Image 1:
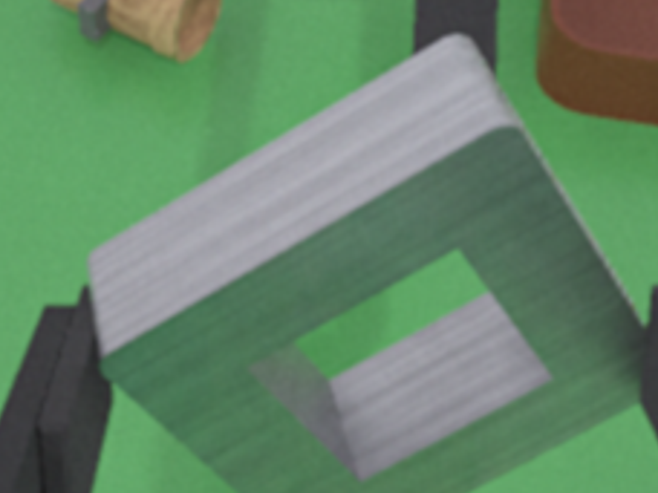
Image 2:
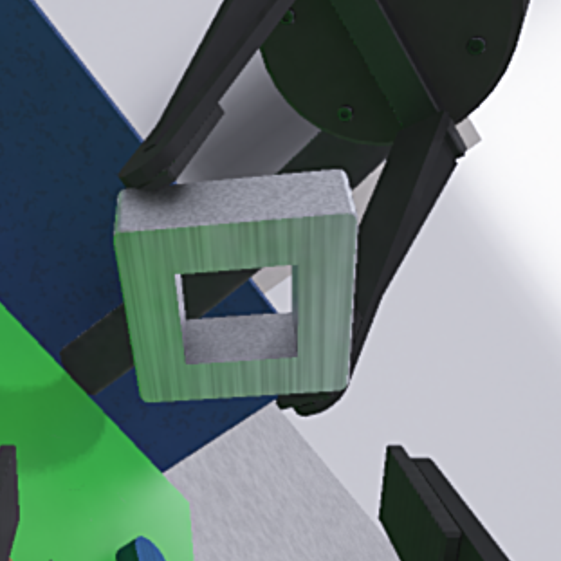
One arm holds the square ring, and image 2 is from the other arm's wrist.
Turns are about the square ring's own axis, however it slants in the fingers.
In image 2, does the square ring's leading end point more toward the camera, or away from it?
toward

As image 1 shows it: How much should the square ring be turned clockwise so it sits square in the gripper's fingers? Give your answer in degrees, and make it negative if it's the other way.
31
